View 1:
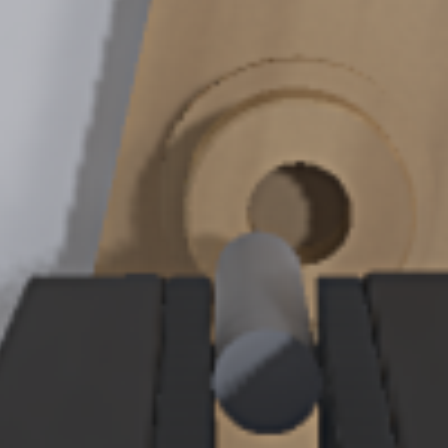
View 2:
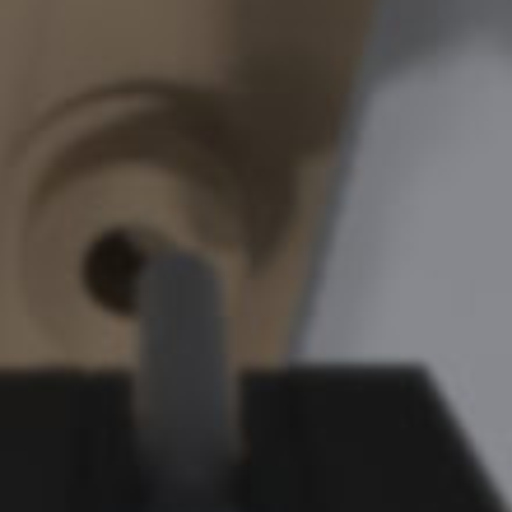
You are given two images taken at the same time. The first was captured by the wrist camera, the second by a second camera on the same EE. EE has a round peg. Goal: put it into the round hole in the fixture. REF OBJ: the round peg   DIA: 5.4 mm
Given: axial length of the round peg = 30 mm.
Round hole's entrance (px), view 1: x=299, y=214
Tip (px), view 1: x=258, y=273
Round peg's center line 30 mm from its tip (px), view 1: x=267, y=380
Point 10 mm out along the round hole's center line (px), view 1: x=304, y=238
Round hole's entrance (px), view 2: x=133, y=271
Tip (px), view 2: x=179, y=288
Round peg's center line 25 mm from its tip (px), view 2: x=188, y=479
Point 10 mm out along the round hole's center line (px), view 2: x=133, y=334
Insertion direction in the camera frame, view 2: [0.11, -0.32, 0.94]
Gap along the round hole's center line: 8.5 mm
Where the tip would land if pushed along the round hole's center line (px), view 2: x=176, y=237
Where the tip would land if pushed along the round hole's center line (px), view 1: x=256, y=250
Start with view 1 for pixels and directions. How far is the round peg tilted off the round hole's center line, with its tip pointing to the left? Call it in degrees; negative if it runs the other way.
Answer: 0.0
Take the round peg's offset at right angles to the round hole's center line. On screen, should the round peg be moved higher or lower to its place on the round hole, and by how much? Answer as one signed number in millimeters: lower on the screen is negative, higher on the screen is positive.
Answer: +2.6 mm
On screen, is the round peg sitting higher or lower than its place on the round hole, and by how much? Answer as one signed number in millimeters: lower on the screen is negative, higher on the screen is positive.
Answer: -2.6 mm
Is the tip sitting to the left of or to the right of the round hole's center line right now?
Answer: Left
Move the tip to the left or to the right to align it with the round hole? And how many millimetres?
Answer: Right, 2.9 mm
